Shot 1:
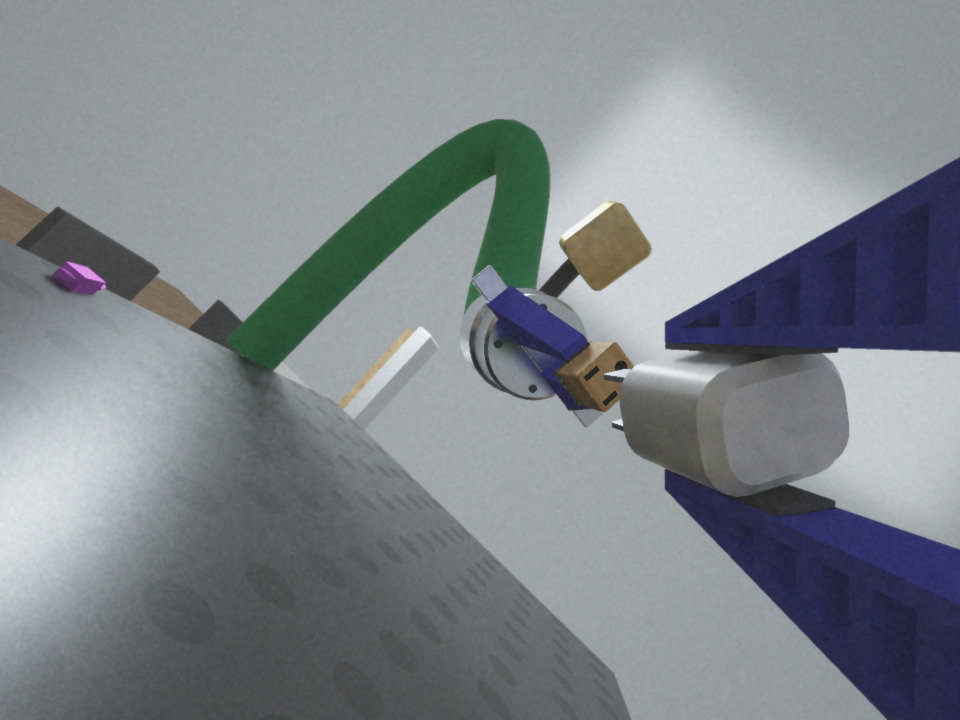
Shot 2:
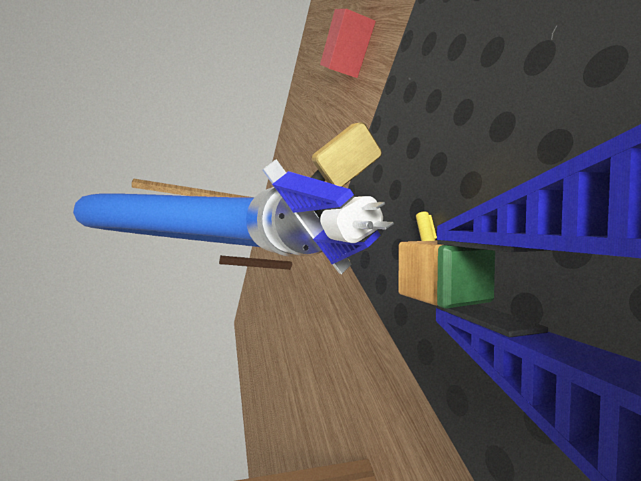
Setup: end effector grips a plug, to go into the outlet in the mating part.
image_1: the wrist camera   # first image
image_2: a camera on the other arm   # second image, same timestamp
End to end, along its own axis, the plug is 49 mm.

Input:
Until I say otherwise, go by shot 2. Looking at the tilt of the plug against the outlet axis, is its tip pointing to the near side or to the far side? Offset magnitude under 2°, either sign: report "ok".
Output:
ok
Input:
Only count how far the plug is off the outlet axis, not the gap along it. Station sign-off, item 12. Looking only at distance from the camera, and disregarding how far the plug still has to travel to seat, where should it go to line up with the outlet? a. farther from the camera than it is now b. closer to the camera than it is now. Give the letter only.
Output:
b
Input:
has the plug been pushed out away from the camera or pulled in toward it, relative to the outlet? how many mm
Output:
pushed out away from the camera, 18 mm
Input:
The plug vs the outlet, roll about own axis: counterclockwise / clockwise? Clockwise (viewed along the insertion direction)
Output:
clockwise
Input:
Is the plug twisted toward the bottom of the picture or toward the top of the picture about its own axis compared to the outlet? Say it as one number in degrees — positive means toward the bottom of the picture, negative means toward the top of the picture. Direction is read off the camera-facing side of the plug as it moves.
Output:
+28
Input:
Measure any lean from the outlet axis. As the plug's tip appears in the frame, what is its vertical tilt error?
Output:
Tip tilted down
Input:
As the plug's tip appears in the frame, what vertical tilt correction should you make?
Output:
Tip tilted up
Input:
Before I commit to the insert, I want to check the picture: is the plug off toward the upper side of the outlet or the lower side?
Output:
It's off toward the upper side in the picture.
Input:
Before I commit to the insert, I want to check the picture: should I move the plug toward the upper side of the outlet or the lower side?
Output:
Move it toward the lower side in the picture.
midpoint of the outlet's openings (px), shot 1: [610, 377]
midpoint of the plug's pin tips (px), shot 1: [635, 393]
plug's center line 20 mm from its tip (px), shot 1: [682, 403]
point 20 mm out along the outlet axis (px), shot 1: [639, 382]
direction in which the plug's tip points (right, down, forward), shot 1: [-0.23, -0.04, 0.97]
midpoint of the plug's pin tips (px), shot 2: [378, 220]
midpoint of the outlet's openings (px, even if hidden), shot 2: [421, 266]
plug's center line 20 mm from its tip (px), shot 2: [360, 219]
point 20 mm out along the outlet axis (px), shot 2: [390, 260]
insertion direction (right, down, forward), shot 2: [0.40, 0.05, -0.92]
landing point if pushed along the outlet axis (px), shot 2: [461, 219]
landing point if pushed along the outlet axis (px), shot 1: [547, 375]
